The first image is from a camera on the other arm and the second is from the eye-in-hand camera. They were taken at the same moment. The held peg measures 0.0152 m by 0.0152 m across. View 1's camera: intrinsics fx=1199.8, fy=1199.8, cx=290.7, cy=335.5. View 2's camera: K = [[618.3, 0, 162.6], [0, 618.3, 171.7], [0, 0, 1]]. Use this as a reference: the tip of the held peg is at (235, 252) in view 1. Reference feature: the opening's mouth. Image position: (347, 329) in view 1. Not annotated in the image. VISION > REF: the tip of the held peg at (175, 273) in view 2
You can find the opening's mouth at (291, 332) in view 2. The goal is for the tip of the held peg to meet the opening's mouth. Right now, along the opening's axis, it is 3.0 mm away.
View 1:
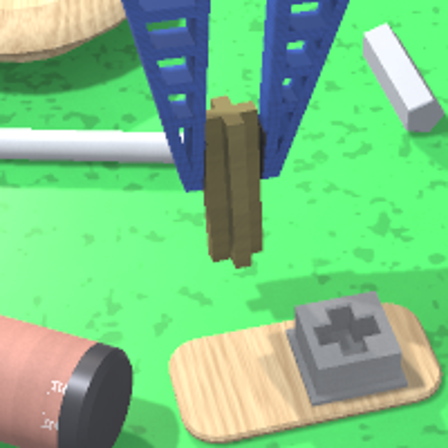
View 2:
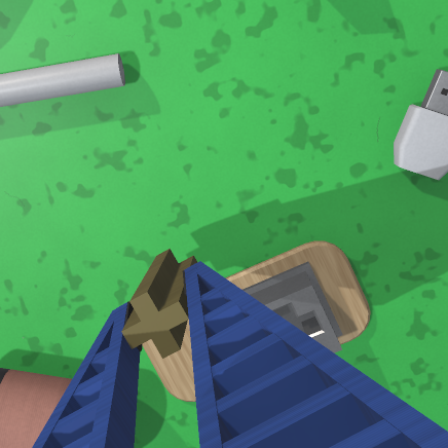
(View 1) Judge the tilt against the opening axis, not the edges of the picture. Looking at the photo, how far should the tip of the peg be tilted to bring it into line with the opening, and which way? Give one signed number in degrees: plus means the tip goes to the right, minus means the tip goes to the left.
-2°
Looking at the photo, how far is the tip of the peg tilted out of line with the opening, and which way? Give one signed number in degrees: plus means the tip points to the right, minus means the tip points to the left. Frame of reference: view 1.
2°
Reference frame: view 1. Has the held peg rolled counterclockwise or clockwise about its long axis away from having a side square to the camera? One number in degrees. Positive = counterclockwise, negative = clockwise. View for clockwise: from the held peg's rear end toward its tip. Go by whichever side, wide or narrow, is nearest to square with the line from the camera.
16
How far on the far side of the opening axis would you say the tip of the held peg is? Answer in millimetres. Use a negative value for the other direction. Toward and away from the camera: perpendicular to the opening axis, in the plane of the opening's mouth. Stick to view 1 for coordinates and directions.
26
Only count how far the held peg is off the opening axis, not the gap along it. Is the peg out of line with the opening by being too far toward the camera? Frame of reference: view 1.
No
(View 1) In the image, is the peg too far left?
Yes
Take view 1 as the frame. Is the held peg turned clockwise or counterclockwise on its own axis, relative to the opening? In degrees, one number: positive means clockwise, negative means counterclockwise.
-4
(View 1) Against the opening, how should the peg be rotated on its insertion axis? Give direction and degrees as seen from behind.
Clockwise 4°
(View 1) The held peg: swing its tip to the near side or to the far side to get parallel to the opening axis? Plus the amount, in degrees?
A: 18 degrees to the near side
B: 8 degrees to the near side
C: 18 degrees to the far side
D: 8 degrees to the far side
D
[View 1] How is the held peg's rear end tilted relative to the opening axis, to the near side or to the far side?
far side
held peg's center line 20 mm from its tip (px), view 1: (232, 194)
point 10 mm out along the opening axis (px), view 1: (349, 304)
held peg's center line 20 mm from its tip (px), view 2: (168, 292)
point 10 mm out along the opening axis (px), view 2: (296, 348)
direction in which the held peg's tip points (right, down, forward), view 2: [0.12, -0.09, 0.99]
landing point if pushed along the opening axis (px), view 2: (176, 269)
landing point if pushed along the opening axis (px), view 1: (236, 259)
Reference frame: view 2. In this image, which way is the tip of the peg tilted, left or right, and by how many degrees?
Right, 2 degrees
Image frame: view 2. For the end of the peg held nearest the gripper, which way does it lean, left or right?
left
